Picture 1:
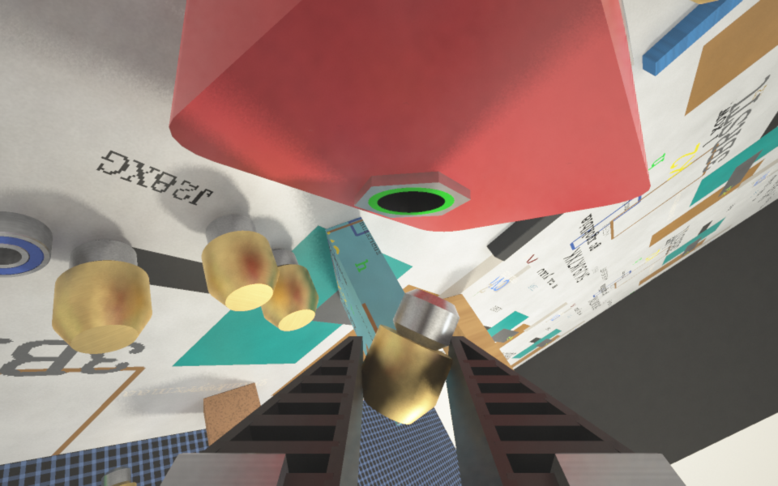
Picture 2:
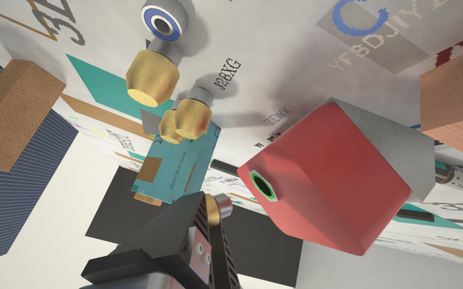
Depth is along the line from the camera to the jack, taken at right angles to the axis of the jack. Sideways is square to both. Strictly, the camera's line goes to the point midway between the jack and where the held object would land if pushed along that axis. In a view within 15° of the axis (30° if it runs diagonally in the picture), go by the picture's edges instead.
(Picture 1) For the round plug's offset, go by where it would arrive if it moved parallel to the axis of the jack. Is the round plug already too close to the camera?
No
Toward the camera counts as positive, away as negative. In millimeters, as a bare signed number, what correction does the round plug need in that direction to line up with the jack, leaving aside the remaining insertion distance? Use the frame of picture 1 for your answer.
17.2
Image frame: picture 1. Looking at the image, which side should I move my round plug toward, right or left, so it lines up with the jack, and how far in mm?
Left, 6.3 mm
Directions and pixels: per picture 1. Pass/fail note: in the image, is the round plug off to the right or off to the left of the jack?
Off to the right
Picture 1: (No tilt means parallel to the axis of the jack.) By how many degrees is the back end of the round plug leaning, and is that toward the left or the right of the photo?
24°, toward the left.
